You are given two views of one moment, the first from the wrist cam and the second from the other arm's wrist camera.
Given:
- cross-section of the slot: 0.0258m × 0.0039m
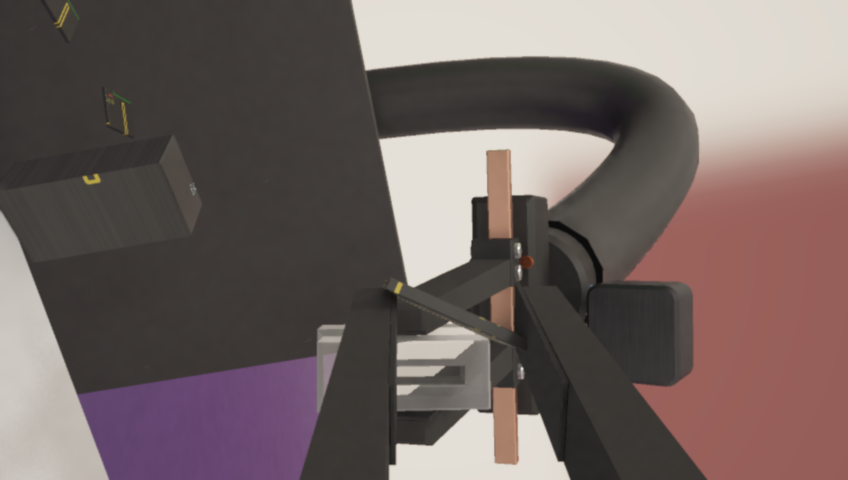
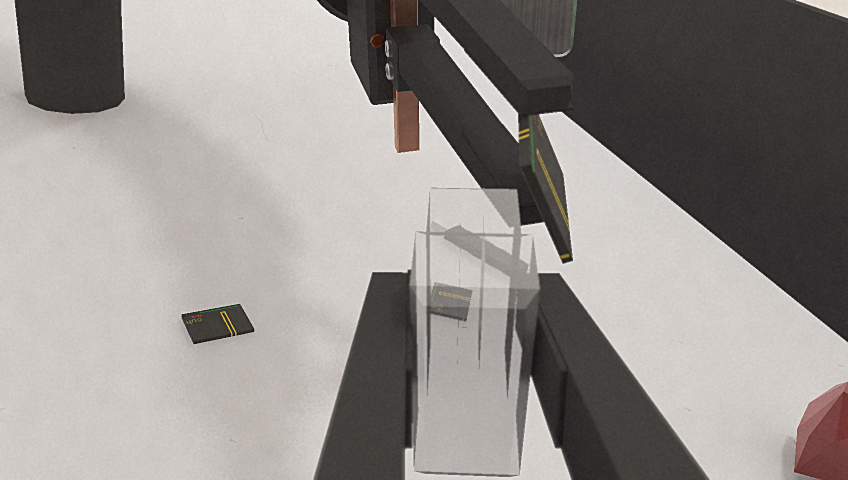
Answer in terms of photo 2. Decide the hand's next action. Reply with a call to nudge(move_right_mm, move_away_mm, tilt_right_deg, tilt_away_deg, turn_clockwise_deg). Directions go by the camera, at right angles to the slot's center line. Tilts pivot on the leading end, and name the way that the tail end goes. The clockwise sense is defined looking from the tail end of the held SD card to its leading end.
nudge(-14.9, 5.0, -3, 2, -25)
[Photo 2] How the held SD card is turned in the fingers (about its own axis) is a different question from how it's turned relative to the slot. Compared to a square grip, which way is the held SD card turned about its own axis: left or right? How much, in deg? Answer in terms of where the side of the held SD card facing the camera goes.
24° left
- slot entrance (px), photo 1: (404, 376)
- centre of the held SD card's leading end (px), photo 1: (437, 310)
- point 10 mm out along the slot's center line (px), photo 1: (404, 383)
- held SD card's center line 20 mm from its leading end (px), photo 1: (449, 312)
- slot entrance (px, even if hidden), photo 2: (470, 273)
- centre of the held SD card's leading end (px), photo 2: (547, 216)
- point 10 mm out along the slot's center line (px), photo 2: (470, 241)
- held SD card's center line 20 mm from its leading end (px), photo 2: (543, 160)
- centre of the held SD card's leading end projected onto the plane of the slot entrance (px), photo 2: (551, 244)
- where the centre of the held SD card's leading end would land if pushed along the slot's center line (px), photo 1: (435, 308)
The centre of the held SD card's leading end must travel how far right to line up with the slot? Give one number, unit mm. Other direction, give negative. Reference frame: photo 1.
-7
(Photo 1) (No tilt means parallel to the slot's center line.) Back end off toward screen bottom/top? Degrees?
Toward screen top, 2°
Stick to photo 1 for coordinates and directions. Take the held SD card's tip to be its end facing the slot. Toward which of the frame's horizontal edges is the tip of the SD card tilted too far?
Toward the bottom edge
